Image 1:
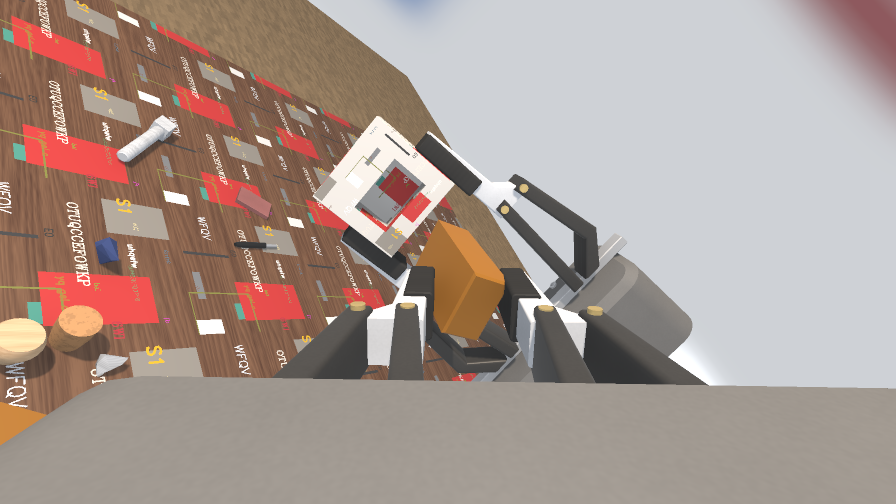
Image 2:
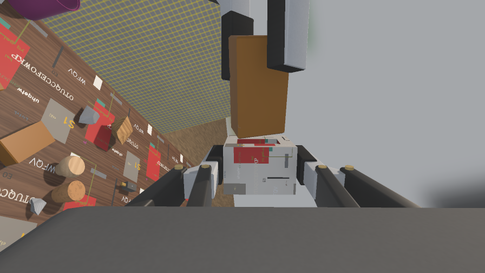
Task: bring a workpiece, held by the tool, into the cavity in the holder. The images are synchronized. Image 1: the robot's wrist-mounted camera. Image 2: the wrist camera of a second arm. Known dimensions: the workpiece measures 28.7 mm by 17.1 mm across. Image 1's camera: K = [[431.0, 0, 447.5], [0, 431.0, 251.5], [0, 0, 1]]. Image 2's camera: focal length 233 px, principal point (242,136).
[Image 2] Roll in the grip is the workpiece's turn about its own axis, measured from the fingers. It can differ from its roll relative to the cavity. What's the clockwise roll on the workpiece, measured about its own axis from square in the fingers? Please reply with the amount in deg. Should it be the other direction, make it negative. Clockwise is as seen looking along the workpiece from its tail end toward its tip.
25.6
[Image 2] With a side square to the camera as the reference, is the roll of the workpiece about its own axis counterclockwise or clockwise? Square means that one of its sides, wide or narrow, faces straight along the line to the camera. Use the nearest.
Counterclockwise
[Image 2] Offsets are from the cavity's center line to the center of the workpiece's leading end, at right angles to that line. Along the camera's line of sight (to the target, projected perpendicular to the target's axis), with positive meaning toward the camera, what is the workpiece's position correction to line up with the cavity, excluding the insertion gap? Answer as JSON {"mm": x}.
{"mm": -34.7}
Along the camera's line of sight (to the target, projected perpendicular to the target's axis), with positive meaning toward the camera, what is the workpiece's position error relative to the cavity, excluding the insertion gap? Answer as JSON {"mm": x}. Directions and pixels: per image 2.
{"mm": 34.7}
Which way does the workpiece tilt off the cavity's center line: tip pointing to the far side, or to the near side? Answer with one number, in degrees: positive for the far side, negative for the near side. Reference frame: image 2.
15.0
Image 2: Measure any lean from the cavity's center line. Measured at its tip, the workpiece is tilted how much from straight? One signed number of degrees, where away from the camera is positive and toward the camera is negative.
+15.0°
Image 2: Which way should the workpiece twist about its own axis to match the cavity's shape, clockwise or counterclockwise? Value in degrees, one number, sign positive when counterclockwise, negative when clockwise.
-16.3
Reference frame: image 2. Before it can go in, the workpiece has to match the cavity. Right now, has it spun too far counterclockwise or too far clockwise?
counterclockwise
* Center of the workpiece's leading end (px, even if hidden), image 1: (440,249)
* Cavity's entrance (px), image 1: (390,196)
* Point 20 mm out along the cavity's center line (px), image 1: (388,203)
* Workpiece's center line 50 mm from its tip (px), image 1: (473,303)
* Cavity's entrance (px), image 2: (257,141)
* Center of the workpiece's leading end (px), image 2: (257,131)
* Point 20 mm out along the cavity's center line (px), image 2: (258,115)
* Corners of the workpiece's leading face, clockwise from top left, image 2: (233,129), (272,124), (282,133), (239,138)
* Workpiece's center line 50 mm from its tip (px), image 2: (258,44)
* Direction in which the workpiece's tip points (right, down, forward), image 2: [0.01, 0.91, 0.42]
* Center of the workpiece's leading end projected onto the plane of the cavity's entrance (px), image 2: (256,151)
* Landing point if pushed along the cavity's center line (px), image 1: (438,242)
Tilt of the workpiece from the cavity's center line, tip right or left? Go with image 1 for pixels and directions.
Left
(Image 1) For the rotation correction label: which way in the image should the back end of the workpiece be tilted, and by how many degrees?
Left, 11.0°
